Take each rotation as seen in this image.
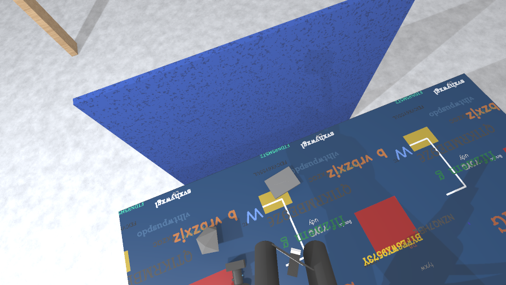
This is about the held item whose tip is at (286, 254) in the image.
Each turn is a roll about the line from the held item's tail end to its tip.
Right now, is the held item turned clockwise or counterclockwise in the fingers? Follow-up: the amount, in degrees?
Clockwise, 31°
